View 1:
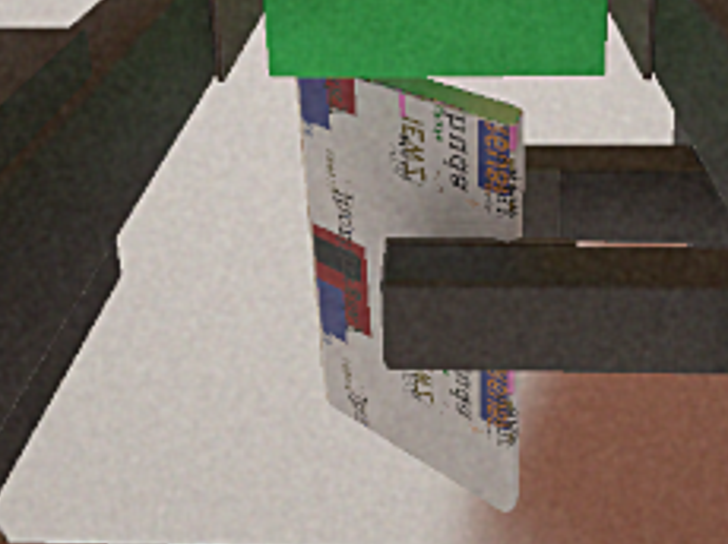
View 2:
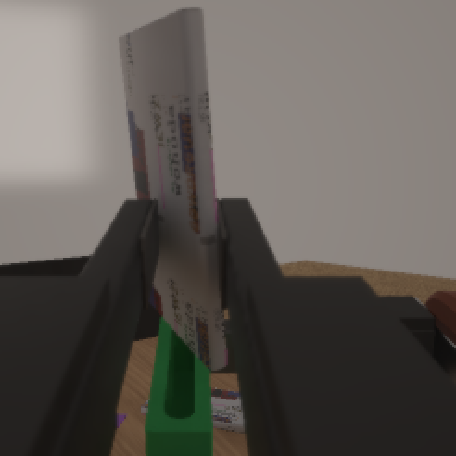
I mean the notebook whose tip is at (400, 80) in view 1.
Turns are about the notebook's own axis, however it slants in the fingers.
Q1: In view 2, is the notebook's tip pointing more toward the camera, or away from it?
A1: away
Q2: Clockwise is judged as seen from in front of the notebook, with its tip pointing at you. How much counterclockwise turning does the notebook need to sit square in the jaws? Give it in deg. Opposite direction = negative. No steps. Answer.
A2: 28
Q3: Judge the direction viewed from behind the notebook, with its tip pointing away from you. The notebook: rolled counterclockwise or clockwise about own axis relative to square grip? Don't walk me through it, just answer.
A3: counterclockwise
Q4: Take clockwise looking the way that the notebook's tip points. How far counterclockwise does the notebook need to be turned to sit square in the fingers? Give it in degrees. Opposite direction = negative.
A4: -28
